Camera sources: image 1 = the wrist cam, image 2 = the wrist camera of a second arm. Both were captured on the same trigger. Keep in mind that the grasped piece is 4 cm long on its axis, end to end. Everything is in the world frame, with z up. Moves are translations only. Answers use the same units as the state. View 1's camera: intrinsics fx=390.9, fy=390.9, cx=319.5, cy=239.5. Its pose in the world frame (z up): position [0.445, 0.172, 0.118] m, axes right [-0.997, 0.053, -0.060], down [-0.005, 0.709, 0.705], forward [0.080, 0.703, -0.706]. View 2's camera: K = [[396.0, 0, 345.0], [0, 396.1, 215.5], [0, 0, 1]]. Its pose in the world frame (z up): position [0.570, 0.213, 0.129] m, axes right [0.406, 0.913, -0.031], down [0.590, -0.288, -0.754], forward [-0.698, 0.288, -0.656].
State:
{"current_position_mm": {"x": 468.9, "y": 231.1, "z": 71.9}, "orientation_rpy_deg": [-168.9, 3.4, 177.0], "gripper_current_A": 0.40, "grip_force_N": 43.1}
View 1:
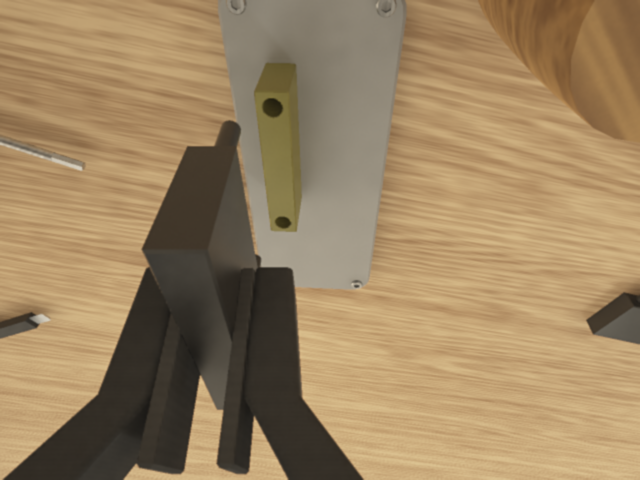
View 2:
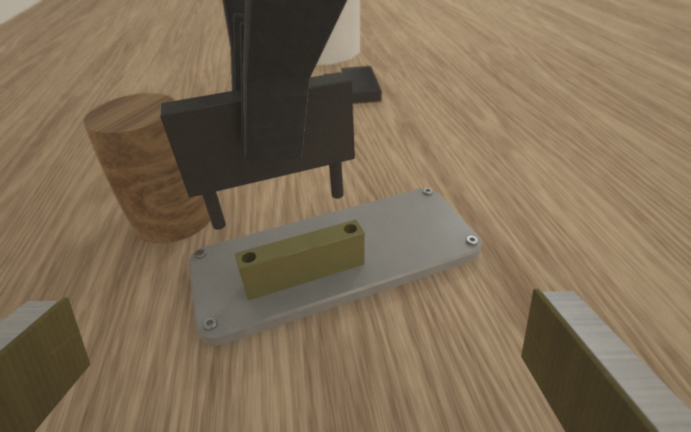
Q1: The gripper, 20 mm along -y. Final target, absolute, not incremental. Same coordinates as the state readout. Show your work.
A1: Now at {"x": 468.9, "y": 231.1, "z": 71.9}
Move by {"x": 0.0, "y": -20.0, "z": 0.0}
x: 468.9 + 0.0 = 468.9
y: 231.1 - 20.0 = 211.1
z: 71.9 + 0.0 = 71.9
Answer: {"x": 468.9, "y": 211.1, "z": 71.9}
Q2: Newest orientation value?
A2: [-168.9, 3.4, 177.0]
